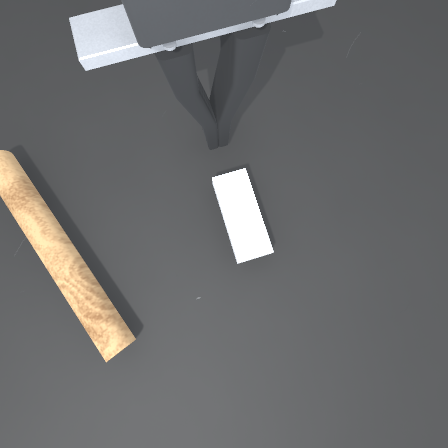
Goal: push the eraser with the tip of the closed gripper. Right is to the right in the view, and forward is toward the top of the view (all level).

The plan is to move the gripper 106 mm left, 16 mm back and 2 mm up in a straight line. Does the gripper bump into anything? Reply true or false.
false
